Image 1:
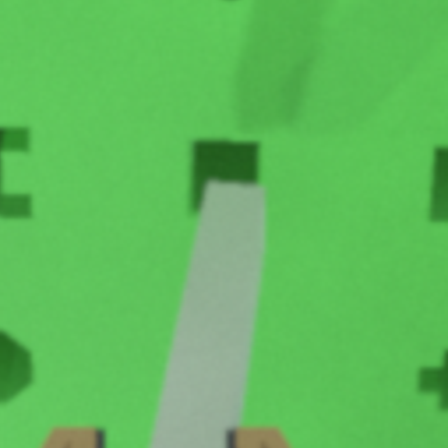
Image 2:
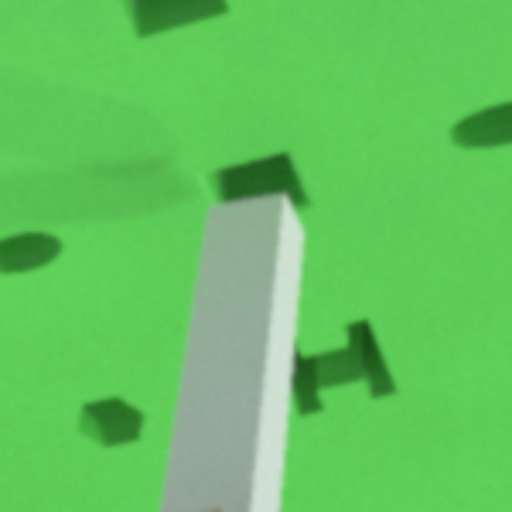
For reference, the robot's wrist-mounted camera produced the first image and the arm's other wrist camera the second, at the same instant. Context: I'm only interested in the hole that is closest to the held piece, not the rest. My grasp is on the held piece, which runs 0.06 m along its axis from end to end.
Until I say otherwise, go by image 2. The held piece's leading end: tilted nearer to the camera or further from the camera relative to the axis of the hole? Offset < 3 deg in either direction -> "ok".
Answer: Nearer
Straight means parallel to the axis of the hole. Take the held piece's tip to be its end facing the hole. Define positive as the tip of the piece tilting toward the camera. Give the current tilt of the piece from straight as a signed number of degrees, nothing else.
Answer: 9
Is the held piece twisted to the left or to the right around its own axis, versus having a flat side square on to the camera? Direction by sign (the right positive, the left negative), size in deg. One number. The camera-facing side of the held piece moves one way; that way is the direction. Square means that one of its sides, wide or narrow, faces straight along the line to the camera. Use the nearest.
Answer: -25
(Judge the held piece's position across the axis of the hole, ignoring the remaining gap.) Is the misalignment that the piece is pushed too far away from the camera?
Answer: No
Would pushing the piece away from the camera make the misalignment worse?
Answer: No
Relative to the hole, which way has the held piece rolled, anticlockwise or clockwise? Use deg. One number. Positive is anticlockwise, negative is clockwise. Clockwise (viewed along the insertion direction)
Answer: 0
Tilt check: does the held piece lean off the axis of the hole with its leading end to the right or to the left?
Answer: Right
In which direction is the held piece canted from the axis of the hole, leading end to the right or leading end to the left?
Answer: Right
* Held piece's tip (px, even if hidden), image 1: x=236, y=216
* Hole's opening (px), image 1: x=225, y=179
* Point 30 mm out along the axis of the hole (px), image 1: x=226, y=441
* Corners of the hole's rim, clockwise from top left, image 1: x=193, y=142, x=260, y=143, x=257, y=215, x=191, y=213
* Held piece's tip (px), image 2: x=256, y=215
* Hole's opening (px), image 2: x=255, y=190
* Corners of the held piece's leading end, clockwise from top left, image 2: x=216, y=204, x=281, y=193, x=297, y=225, x=232, y=236
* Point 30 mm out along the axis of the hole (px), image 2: x=256, y=454
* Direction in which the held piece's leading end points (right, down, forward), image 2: [0.12, -0.58, 0.81]
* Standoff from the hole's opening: 0.5 cm
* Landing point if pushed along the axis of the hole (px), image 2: x=256, y=181
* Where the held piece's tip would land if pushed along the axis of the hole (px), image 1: x=235, y=183
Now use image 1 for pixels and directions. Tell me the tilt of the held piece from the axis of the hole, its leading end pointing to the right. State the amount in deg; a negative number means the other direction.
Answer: 6
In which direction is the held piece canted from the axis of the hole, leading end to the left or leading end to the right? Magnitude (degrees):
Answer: 6 deg right
